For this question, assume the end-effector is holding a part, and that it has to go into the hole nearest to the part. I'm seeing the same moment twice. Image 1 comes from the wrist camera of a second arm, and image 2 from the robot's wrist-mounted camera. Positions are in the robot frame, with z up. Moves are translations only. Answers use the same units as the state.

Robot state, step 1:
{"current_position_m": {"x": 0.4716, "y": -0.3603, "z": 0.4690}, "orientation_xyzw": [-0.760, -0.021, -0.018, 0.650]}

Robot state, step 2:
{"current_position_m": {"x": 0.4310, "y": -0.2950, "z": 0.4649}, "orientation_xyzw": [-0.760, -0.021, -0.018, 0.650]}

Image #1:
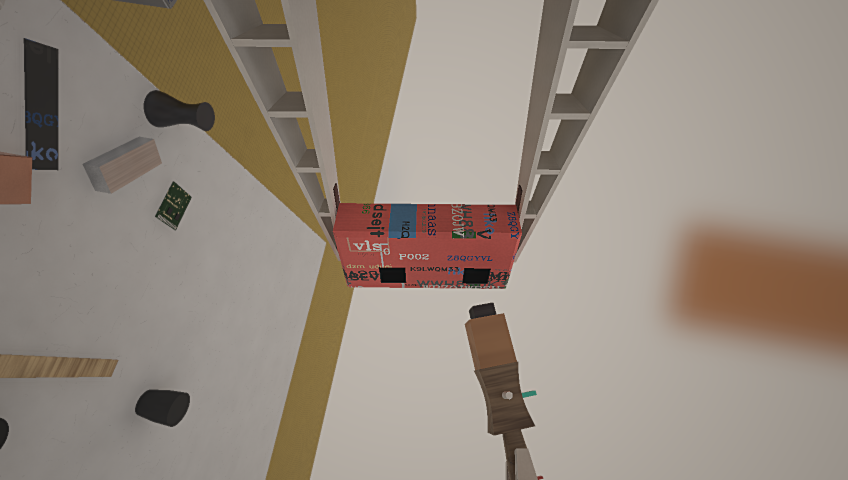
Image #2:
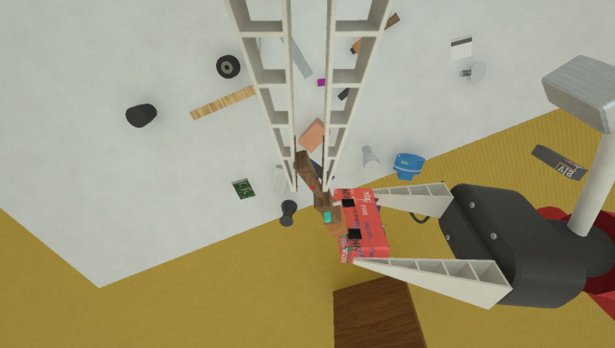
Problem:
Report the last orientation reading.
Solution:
[-0.760, -0.021, -0.018, 0.650]

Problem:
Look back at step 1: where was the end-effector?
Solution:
{"x": 0.4716, "y": -0.3603, "z": 0.4690}
